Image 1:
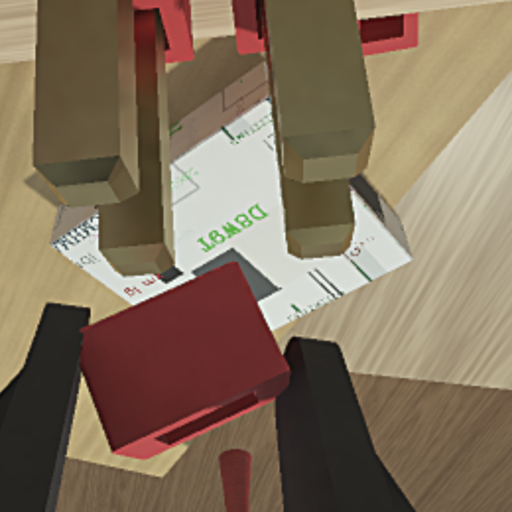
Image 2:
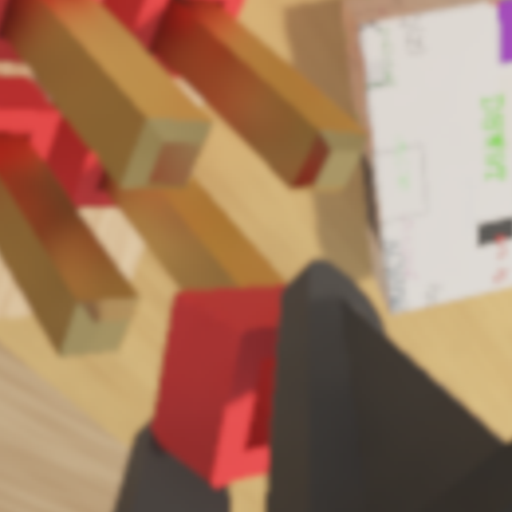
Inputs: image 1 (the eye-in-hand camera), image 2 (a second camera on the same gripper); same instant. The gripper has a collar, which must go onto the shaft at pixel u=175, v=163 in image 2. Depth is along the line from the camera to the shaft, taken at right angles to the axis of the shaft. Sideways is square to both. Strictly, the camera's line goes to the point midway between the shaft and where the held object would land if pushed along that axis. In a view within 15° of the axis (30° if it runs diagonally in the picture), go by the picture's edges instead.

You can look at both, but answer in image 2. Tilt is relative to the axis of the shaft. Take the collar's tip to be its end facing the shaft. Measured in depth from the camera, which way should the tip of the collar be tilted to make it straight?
Toward the camera
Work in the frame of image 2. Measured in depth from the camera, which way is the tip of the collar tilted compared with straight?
Away from the camera
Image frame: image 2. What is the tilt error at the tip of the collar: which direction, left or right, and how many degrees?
Left, 16°
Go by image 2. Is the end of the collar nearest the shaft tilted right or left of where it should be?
left
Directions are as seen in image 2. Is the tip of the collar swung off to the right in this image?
No.
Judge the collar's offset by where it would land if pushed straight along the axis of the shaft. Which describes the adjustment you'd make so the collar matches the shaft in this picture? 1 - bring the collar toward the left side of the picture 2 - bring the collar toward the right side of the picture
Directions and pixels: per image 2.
2
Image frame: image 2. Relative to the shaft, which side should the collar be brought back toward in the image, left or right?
Right
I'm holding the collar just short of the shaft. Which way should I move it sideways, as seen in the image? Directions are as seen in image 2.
Right.
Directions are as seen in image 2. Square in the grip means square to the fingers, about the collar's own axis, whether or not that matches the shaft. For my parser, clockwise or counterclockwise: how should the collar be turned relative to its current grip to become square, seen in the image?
clockwise
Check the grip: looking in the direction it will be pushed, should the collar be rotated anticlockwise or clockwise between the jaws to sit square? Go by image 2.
It should be rotated clockwise between the jaws.
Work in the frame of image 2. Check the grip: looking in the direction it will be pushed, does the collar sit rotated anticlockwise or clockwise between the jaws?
It sits rotated anticlockwise between the jaws.
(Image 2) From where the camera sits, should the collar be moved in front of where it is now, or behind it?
in front
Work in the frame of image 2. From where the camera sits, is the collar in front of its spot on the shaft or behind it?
behind
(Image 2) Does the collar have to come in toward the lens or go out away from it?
in
